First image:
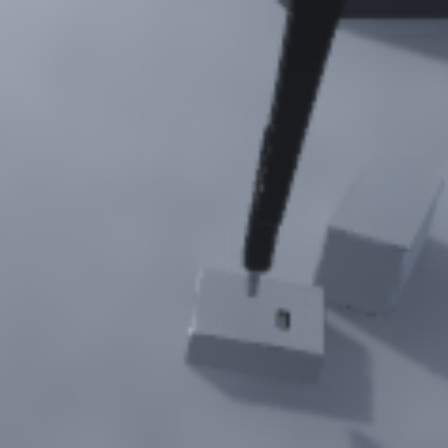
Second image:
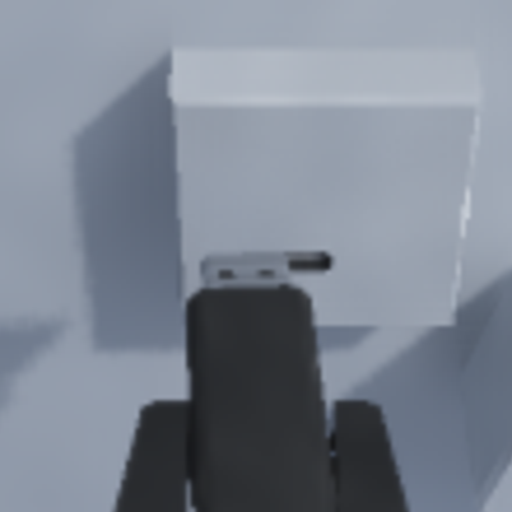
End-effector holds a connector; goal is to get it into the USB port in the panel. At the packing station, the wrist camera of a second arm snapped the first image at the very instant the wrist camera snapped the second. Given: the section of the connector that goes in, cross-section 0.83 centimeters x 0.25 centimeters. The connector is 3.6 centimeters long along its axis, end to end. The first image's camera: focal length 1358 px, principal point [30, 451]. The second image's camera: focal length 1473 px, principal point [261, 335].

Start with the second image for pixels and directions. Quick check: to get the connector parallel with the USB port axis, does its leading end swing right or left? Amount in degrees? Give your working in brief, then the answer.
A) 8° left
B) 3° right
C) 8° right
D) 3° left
Leading end at [244, 260]
20 mm back along its center line: [256, 414]
If it were straight, that would be at [242, 419]
The difference has a component of 14.1 px right
At about 11.83 px/mm, that's 14.1 / 11.83 = 1.2 mm
Its back end leans asin(1.2 / 20) = 3° that way, so its leading end points left
Answer: B
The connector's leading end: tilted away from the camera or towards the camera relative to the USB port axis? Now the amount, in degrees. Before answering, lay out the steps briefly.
Leading end at [244, 260]
20 mm back along its center line: [256, 414]
If it were straight, that would be at [242, 419]
The difference has a component of 4.5 px towards the camera
At about 7.89 px/mm, that's 4.5 / 7.89 = 0.6 mm
Its back end leans asin(0.6 / 20) = 2° that way, so its leading end points away from the camera
Answer: 2° away
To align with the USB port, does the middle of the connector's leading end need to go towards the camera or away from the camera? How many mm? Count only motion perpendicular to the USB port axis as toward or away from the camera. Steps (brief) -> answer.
The second image: leading end at [244, 260], USB port at [290, 261]
The first image: leading end at [251, 288], USB port at [283, 320]
Let g be the gap along the axis, d the offset away from the second image's camera, and s the offset to the right in the second image
s ≈ -4.5 mm
In the second image it looks -0.2 mm out along the axis: 0.67 g + 0.74 d + 0.02 s = -0.2
In the first image it looks -8.3 mm across the axis (right is positive): 0.99 d - 0.11 s = -8.3
Solving: g = 9.6 mm, d = -8.9 mm
Answer: 8.9 mm away
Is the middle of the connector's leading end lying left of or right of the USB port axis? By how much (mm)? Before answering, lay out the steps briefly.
Leading end at [244, 260], USB port at [290, 261]
Gap along the axis ≈ 9.6 mm
Pushed straight in, it lands at [245, 195]
Its miss has a component of 44.7 px left
Scale that way ≈ 9.9 px/mm
Offset = 44.7 / 9.9 = 4.5 mm
Answer: 4.5 mm left
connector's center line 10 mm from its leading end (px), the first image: [258, 248]
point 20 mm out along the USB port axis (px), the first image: [301, 244]
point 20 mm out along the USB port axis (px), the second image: [293, 405]
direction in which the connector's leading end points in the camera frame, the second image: [-0.06, -0.69, 0.73]
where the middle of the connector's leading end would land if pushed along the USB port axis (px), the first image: [243, 324]
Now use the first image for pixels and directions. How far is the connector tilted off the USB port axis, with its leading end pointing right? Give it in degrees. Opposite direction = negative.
2
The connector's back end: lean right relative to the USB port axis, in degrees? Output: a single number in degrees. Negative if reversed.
-2
